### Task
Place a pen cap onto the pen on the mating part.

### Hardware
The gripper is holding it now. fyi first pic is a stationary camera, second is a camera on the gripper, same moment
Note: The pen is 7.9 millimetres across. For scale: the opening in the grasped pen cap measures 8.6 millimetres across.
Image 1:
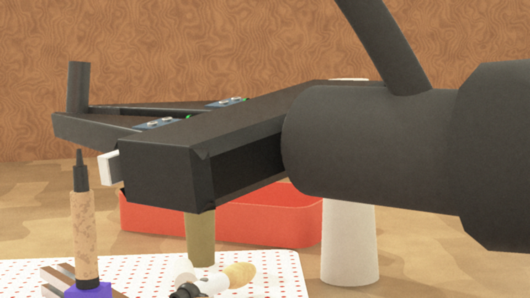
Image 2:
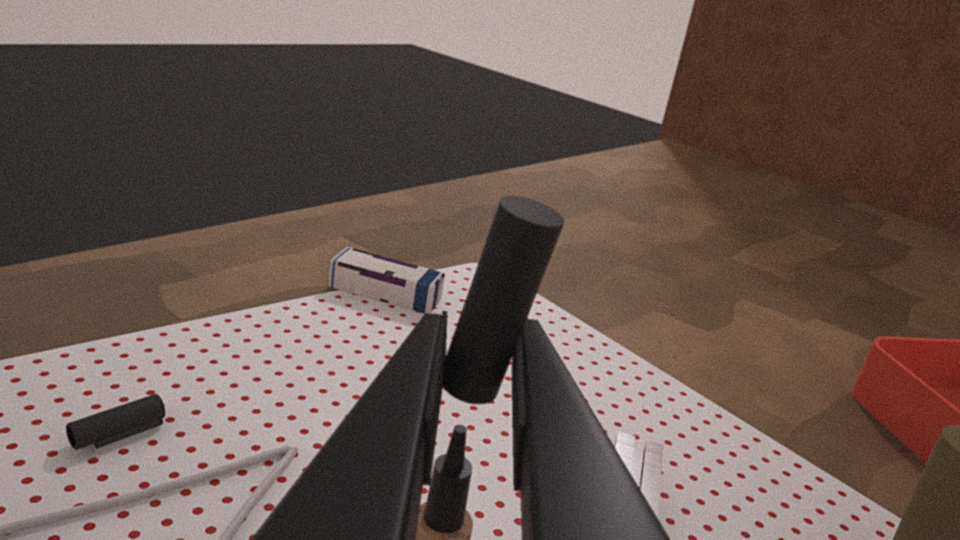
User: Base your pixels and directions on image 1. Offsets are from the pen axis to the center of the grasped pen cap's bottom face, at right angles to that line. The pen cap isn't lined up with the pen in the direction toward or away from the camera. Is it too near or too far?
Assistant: Too far
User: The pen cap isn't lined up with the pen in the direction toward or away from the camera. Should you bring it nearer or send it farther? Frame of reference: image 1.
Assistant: Nearer
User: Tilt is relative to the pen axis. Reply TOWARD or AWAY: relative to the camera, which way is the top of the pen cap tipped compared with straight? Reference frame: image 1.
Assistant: AWAY
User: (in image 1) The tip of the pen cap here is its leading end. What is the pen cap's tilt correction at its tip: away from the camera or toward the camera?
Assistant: The tip needs 4.6° away from the camera.
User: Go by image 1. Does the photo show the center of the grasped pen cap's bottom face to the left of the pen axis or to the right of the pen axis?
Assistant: Left
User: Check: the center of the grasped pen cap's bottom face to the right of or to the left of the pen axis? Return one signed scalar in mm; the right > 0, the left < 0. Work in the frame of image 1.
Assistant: -1
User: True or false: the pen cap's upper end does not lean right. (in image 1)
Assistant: false
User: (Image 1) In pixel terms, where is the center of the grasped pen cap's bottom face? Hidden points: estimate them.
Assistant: (75, 132)
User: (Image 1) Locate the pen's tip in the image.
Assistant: (78, 148)
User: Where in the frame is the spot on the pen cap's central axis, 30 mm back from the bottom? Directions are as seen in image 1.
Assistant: (79, 72)
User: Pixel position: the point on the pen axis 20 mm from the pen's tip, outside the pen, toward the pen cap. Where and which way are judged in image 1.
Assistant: (76, 108)
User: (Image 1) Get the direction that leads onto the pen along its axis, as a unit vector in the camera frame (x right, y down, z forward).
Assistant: [0.03, 0.99, 0.15]
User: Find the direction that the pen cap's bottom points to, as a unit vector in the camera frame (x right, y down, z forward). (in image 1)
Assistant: [-0.07, 1.00, 0.05]
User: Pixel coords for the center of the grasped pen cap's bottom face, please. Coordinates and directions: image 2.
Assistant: (467, 386)
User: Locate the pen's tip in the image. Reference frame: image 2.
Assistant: (460, 428)
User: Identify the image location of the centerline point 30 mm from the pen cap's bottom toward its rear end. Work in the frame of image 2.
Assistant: (522, 238)
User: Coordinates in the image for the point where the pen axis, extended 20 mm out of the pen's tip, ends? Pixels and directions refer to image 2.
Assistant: (478, 332)
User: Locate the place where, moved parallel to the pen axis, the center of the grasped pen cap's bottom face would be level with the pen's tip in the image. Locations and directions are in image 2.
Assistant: (461, 422)
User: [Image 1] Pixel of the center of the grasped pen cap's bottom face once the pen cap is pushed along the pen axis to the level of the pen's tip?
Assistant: (76, 148)
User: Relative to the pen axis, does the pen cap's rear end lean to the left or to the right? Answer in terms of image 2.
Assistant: Right
